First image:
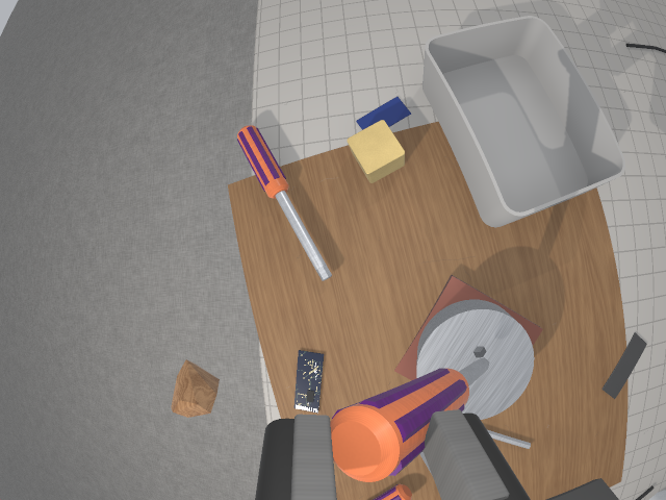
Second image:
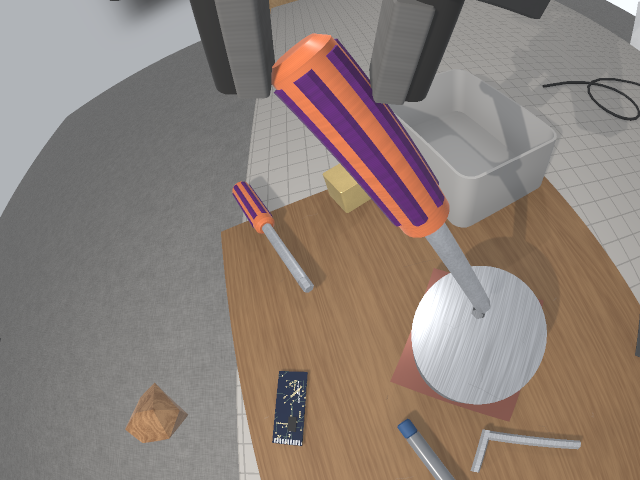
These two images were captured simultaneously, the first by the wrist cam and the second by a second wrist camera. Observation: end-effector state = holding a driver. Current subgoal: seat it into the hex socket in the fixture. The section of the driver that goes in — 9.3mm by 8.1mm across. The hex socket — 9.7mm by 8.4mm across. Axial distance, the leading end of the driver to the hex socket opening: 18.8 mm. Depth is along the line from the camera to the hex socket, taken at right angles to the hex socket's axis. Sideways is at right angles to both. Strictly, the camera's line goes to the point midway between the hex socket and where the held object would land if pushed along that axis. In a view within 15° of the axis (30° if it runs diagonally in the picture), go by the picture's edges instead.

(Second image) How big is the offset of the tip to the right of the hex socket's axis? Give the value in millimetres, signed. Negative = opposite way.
-0.8
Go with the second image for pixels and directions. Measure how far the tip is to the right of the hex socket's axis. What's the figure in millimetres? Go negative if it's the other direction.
-0.8
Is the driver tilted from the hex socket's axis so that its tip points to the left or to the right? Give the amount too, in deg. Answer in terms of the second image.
right, 22 degrees
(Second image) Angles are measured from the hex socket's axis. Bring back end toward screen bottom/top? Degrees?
Toward screen bottom, 11°
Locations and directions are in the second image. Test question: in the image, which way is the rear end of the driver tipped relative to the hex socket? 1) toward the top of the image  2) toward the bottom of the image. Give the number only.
1
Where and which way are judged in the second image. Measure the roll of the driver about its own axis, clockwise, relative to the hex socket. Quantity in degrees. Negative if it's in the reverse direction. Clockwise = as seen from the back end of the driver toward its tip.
-23
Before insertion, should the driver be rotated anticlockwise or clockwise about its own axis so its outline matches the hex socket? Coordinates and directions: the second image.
clockwise
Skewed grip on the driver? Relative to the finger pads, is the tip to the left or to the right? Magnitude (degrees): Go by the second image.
right, 41 degrees
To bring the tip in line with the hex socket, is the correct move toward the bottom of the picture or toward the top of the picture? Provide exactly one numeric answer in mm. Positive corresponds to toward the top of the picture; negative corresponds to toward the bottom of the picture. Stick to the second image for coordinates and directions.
1.9
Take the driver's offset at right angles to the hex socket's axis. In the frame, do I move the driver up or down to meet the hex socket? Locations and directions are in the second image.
up
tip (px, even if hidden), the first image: (483, 364)
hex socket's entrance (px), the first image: (479, 351)
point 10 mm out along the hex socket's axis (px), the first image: (482, 356)
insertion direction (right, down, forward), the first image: [0.25, -0.04, 0.97]
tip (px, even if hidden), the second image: (483, 306)
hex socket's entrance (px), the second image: (478, 311)
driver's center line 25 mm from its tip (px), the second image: (471, 286)
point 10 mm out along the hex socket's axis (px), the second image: (481, 307)
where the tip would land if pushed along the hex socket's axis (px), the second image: (478, 315)
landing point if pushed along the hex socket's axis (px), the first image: (478, 354)
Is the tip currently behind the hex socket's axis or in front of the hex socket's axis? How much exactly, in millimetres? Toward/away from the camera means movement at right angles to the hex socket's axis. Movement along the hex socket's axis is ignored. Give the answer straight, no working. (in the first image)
behind, 1.2 mm
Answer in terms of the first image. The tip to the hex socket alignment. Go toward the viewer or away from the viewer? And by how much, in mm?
toward, 1.2 mm
